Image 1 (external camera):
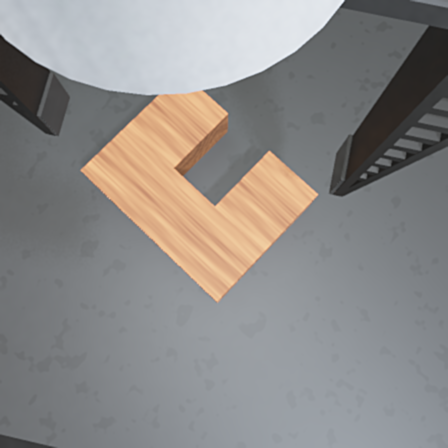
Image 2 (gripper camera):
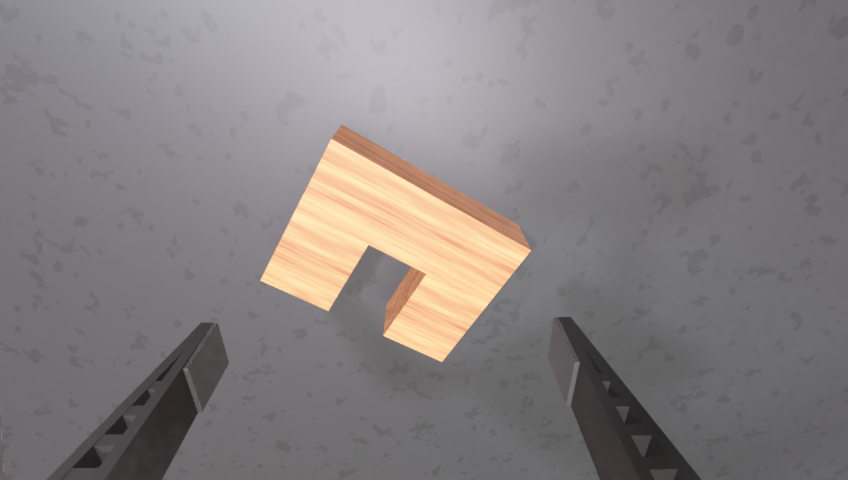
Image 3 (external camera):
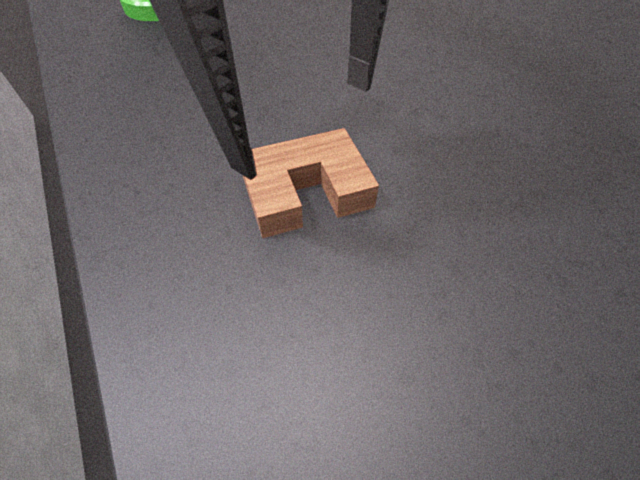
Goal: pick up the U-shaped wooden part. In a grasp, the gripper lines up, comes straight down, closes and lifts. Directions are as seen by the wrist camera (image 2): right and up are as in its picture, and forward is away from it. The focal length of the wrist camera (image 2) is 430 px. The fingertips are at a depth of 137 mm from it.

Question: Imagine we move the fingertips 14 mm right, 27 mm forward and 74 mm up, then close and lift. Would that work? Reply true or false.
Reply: false

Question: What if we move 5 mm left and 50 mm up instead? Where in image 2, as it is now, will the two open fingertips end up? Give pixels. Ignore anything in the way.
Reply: [207, 185] and [533, 181]

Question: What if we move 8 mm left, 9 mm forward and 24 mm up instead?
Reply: [212, 264] and [518, 260]

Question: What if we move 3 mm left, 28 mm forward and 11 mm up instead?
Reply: [251, 296] and [521, 292]

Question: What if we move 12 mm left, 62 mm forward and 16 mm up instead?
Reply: [259, 275] and [484, 272]

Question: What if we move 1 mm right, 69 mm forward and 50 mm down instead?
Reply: [293, 412] and [510, 408]

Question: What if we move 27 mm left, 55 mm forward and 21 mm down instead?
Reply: [221, 359] and [455, 355]

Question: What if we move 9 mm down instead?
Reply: [224, 372] and [550, 367]
